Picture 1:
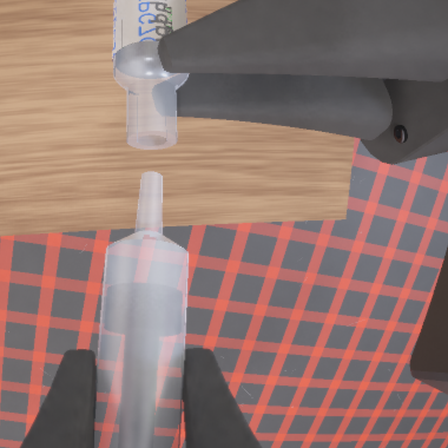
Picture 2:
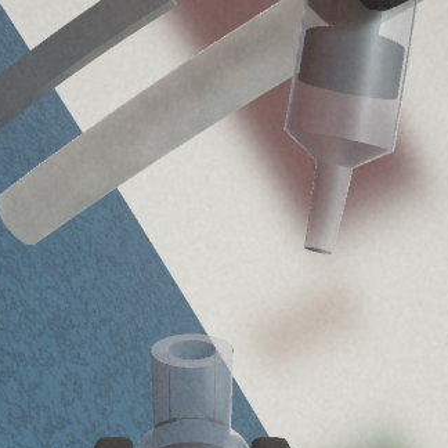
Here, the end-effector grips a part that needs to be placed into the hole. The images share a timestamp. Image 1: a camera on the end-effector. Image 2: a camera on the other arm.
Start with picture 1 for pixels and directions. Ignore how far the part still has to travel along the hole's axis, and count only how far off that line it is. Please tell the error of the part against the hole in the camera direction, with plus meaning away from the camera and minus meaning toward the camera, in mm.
-15 mm

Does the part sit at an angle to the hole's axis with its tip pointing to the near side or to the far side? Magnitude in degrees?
far side, 9 degrees

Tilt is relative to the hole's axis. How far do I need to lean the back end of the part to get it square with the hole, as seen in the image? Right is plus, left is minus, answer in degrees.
4°

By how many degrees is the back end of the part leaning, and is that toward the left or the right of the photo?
4°, toward the left.
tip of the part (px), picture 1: (152, 176)
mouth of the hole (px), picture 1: (152, 140)
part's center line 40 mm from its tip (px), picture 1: (137, 422)
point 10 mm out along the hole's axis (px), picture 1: (152, 187)
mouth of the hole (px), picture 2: (192, 349)
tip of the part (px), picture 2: (318, 250)
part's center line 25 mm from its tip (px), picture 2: (354, 48)
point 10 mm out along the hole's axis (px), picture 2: (192, 272)
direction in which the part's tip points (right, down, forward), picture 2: [-0.14, 0.92, 0.37]
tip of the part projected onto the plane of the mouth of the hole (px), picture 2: (310, 346)
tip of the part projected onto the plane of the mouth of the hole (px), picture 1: (151, 108)

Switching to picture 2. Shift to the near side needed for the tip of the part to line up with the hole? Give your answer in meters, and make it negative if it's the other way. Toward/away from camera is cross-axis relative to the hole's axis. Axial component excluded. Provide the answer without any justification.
+0.003

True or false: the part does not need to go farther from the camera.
True
